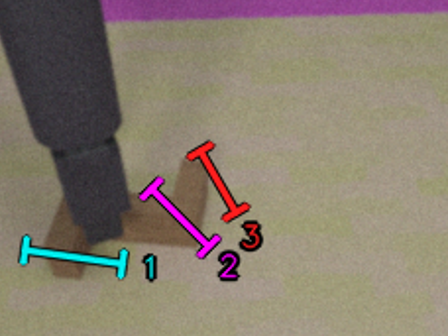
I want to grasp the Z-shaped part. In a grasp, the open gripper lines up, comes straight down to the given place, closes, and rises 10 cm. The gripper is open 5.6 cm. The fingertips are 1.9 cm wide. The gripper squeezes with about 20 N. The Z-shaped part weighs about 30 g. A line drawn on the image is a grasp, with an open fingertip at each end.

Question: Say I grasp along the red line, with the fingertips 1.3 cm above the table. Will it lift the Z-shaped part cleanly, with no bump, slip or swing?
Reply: No.
